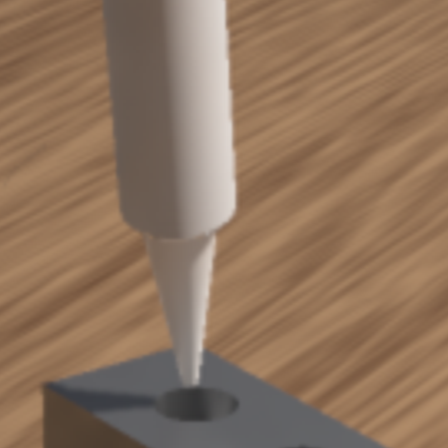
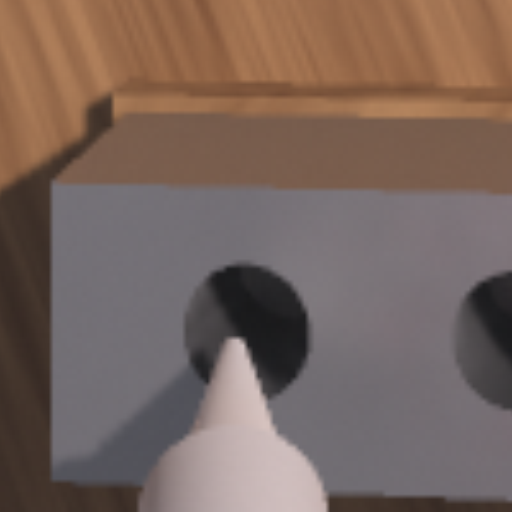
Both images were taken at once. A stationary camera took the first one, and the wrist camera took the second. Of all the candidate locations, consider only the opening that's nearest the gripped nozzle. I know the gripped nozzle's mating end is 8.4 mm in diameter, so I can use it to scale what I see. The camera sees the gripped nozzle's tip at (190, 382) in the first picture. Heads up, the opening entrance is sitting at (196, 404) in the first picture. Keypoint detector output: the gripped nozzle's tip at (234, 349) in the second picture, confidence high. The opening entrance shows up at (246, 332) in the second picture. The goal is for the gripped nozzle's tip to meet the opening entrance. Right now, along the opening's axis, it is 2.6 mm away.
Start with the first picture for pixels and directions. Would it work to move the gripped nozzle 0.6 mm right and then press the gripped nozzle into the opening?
No. Tilt the gripped nozzle's back end 3° right and 14° away from the camera, pivoting on its leading end. Then make that move, and slide it straight in.
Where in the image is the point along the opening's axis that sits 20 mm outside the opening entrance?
(195, 232)
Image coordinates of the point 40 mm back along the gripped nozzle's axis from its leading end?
(168, 67)
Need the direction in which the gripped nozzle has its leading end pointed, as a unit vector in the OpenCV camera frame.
[0.00, 0.79, 0.62]
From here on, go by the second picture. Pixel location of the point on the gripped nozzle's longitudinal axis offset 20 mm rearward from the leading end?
(233, 494)
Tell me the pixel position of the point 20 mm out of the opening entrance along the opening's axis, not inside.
(193, 415)
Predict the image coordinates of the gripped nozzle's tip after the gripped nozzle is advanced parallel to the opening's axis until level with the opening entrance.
(240, 339)
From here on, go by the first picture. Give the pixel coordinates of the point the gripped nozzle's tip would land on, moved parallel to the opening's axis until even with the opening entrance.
(190, 404)
